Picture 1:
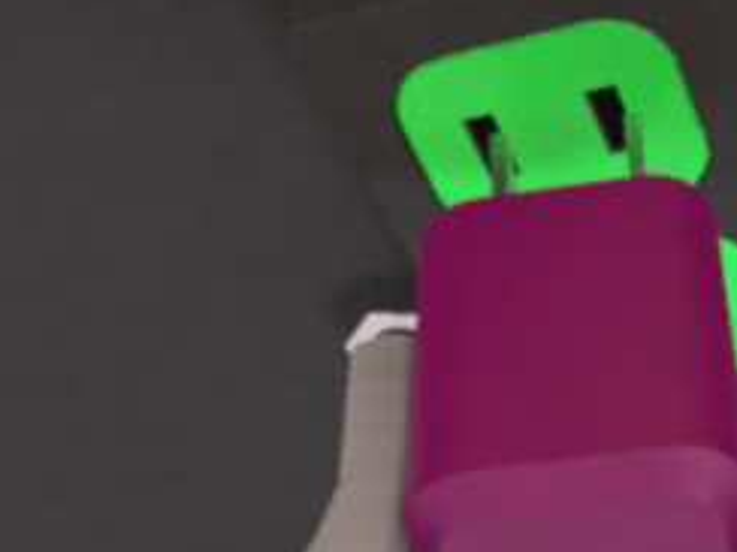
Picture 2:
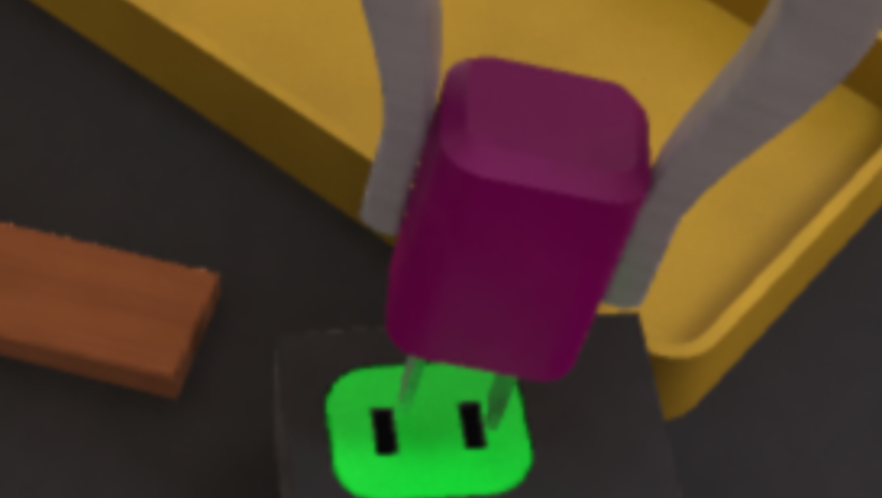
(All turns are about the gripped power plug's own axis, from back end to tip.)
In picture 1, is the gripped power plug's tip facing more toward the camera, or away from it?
Away
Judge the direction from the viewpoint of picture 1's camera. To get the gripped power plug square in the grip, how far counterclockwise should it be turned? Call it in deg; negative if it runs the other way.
-9.7
